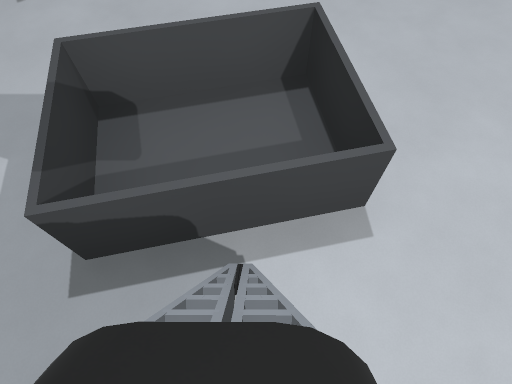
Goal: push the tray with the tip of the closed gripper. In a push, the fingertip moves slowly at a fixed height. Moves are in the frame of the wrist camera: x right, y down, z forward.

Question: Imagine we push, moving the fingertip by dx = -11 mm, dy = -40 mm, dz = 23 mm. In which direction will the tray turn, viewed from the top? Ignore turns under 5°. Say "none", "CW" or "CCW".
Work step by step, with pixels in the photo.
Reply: The push goes from (240, 268) to (221, 182).
In the photo, it goes mostly up.
The center of mass is at (211, 131). Projected to the push's height, it's at (212, 136).
The push's line passes through the center of mass.
Pushing up, through the center of mass, slides it with almost no turn.
Answer: none
